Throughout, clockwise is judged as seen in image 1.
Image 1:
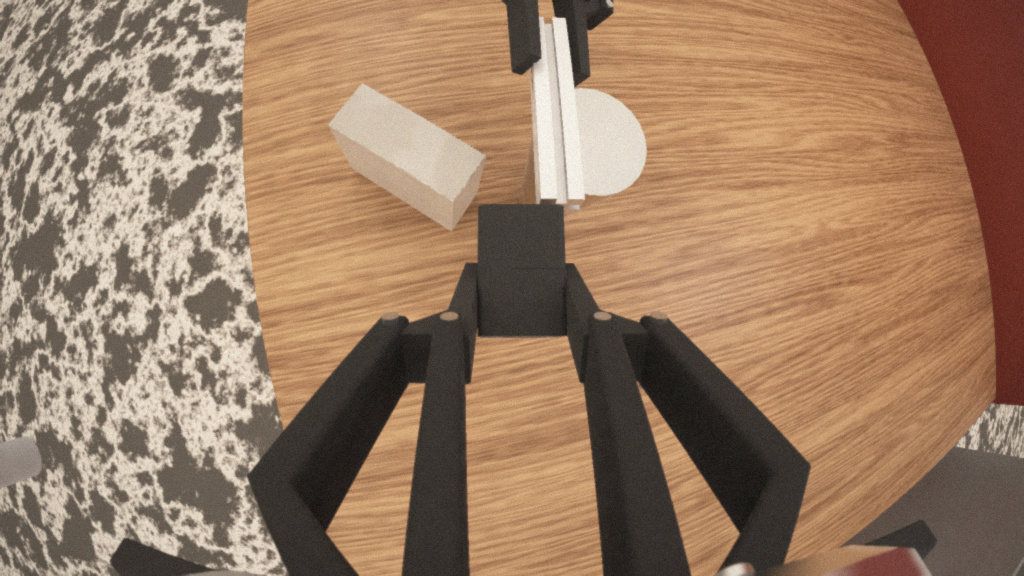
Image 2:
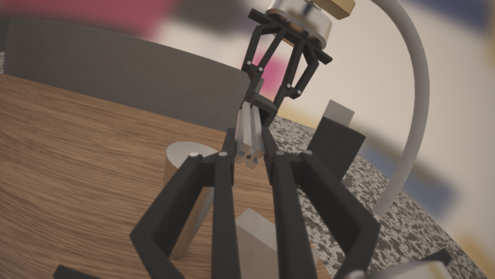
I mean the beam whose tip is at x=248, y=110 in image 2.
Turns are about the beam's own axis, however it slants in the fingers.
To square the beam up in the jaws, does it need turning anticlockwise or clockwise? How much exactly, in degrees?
Clockwise, 27°
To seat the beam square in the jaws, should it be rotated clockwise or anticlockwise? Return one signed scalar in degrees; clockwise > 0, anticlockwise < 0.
27
